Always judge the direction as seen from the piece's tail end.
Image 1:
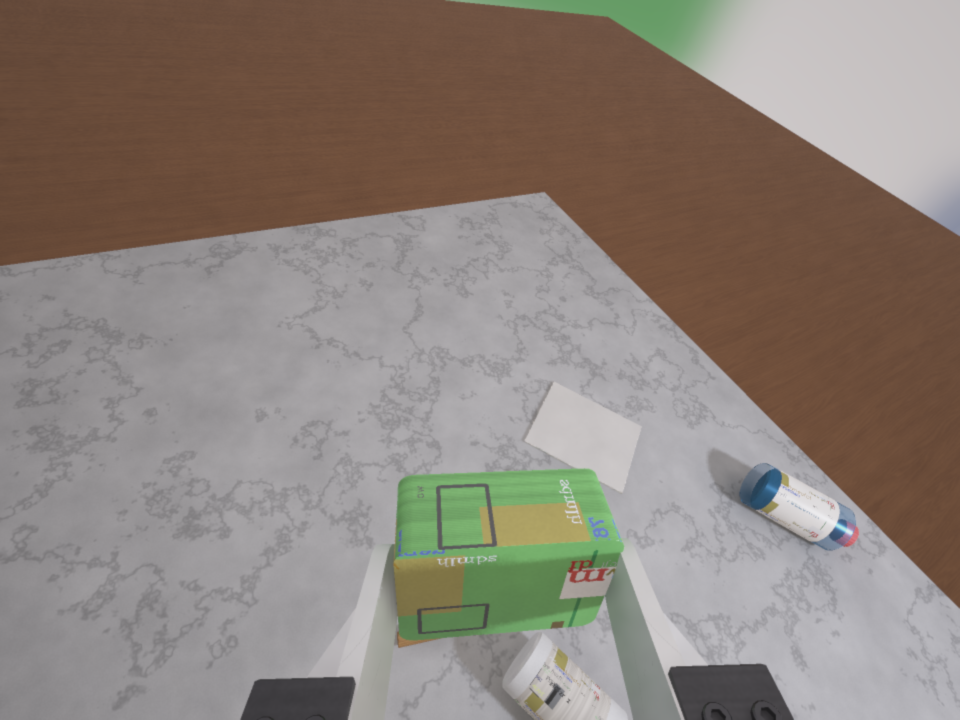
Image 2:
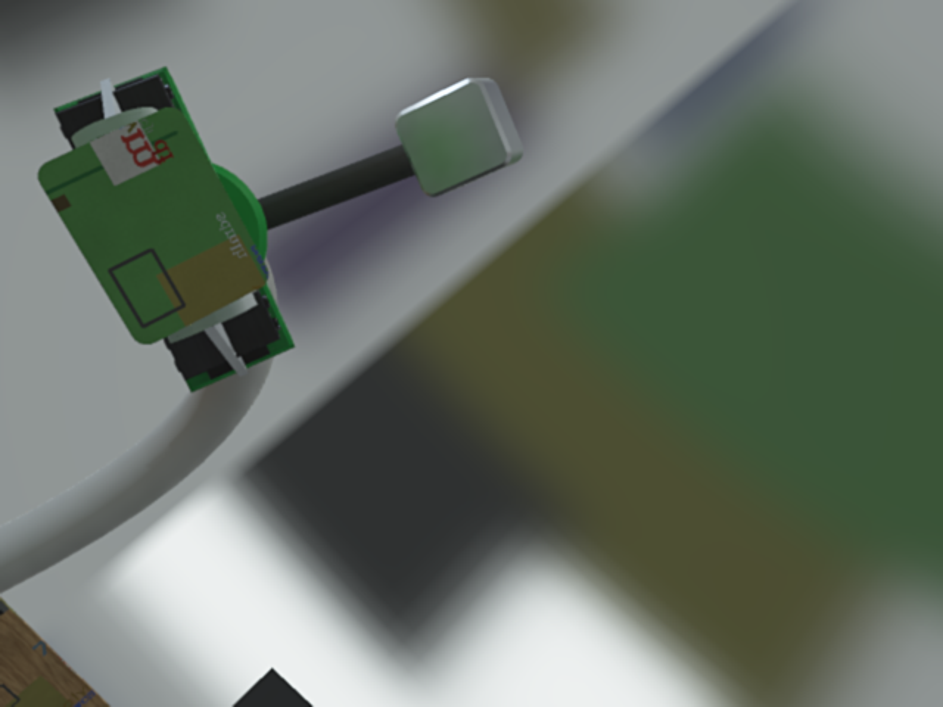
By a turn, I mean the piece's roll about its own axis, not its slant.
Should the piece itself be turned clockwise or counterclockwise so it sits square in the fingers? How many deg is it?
4° counterclockwise
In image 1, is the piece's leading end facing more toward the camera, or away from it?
Away
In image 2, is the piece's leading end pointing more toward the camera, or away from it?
Toward
